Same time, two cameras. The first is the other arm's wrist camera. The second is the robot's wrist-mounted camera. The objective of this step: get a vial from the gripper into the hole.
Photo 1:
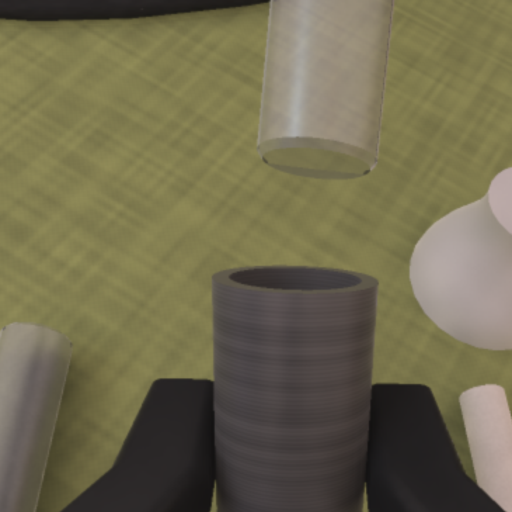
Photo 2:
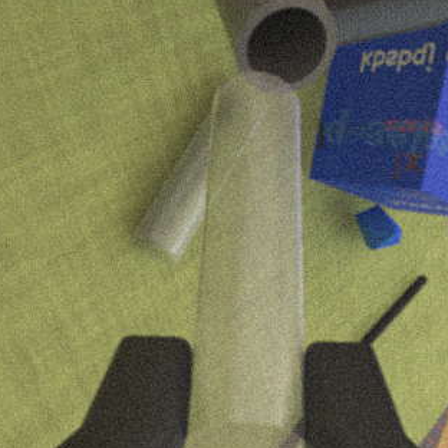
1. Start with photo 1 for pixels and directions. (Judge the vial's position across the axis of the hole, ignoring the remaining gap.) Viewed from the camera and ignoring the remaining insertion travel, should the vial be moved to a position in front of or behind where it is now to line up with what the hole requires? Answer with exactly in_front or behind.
in_front

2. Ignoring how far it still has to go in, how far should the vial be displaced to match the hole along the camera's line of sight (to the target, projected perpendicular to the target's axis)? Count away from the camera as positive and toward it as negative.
-9.3 mm

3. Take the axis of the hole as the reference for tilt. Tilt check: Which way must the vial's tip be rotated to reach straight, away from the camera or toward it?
The tip must be rotated 14° away from the camera.

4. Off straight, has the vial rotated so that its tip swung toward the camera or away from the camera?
Toward the camera

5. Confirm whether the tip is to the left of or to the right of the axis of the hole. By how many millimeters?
2.2 mm right

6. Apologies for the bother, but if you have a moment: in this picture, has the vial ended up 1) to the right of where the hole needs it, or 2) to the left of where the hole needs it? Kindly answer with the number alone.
1
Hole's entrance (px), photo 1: [295, 277]
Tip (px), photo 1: [316, 164]
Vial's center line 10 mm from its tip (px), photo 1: [324, 86]
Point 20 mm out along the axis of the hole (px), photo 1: [299, 100]
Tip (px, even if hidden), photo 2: [256, 105]
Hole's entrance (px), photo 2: [287, 48]
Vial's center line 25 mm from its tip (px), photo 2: [253, 207]
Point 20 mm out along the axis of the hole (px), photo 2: [315, 113]
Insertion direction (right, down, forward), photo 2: [-0.26, -0.82, 0.51]
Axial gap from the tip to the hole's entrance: 13.3 mm
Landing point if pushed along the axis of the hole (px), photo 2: [240, 62]
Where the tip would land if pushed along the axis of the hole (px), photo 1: [312, 267]
